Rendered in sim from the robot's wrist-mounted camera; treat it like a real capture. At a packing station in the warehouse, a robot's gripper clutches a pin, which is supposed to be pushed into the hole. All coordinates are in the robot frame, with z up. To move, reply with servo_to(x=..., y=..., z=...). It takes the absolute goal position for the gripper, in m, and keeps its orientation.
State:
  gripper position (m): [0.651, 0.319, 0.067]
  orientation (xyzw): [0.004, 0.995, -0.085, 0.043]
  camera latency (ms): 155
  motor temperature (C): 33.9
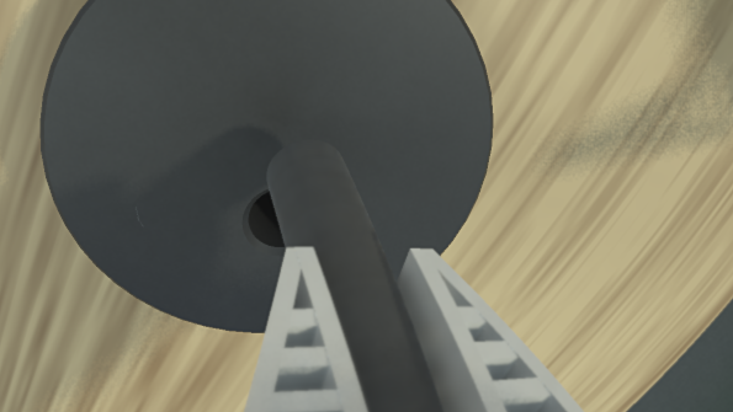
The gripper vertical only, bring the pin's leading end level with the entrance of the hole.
servo_to(x=0.651, y=0.319, z=0.055)
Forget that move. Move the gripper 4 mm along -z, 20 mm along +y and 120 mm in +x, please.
servo_to(x=0.771, y=0.339, z=0.063)
